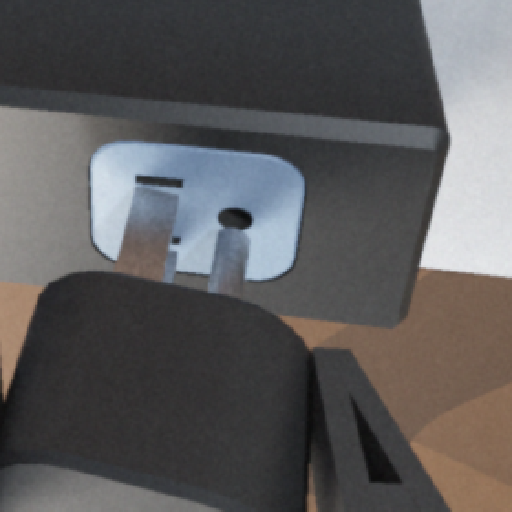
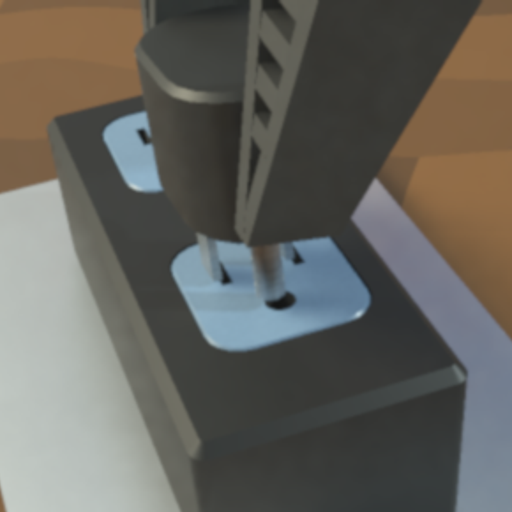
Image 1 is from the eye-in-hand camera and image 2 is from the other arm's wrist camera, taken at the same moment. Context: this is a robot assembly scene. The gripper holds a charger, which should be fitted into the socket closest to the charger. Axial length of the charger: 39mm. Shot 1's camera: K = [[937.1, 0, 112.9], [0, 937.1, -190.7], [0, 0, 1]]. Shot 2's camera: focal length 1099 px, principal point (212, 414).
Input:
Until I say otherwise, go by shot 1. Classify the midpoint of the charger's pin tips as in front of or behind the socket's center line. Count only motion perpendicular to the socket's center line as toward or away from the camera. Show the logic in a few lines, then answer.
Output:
Shot 1: leading end at (192, 227), socket at (194, 214)
Shot 2: leading end at (258, 277), socket at (267, 280)
Let g be the gap along the axis, d the offset away from shot 1's camera, and s the offset to the right in shot 1
s ≈ 0.0 mm
In shot 1 it looks 1.7 mm out along the axis: 0.8 g + 0.6 d = 1.7
In shot 2 it looks -1.5 mm across the axis (right is positive): -0.96 d + 0.29 s = -1.5
Solving: g = 1.0 mm, d = 1.6 mm
Final answer: behind
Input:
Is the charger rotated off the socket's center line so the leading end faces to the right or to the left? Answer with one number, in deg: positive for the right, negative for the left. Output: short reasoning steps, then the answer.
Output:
Leading end at (192, 227)
30 mm back along its center line: (150, 451)
If it were straight, that would be at (177, 455)
The difference has a component of 27.1 px to the left
At about 8.67 px/mm, that's 27.1 / 8.67 = 3.1 mm
Its tail end leans asin(3.1 / 30) = 6° that way, so its leading end points to the right
Final answer: 6
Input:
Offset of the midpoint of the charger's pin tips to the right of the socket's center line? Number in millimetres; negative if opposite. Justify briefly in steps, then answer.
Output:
Leading end at (192, 227), socket at (194, 214)
Gap along the axis ≈ 1.0 mm
Pushed straight in, it lands at (193, 221)
Its miss has a component of 0.3 px to the left
Scale that way ≈ 7.0 px/mm
Offset = 0.3 / 7.0 = 0.0 mm
Final answer: 0.0
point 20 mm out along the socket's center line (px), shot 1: (184, 353)
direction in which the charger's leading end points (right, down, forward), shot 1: [0.23, -0.50, 0.84]
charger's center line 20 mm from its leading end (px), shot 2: (243, 165)
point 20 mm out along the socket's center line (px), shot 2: (259, 174)
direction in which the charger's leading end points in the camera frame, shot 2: [0.14, 0.77, 0.62]
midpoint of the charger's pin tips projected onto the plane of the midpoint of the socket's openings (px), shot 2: (259, 282)
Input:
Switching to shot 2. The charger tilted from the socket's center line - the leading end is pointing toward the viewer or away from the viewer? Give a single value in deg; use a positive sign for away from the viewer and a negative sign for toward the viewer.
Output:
-6
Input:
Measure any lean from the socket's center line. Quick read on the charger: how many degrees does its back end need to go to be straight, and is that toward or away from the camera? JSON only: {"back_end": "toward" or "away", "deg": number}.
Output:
{"back_end": "toward", "deg": 6}
